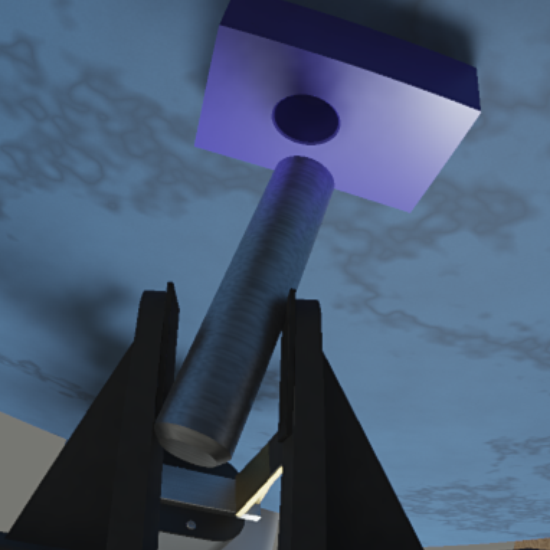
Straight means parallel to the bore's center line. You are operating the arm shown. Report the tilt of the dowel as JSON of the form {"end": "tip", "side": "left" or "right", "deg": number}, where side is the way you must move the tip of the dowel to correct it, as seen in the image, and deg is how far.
{"end": "tip", "side": "left", "deg": 8}
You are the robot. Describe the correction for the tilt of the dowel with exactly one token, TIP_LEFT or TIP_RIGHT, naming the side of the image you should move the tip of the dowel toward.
TIP_LEFT
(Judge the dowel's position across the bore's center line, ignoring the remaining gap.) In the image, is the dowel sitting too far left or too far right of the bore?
Right
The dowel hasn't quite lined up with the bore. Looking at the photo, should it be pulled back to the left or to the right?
It should be pulled back to the left.
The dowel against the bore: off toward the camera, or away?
away
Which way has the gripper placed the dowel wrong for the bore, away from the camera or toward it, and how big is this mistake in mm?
Away from the camera, 7 mm.
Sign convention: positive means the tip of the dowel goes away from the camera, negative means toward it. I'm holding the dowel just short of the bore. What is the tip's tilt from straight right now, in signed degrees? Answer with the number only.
4
